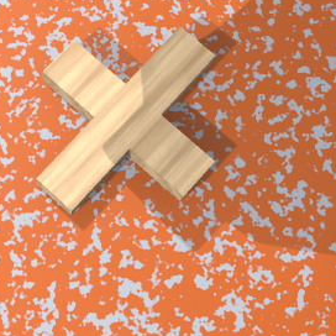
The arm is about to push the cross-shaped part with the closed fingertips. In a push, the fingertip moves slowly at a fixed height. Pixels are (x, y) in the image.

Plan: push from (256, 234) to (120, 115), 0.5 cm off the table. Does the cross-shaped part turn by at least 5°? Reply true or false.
false
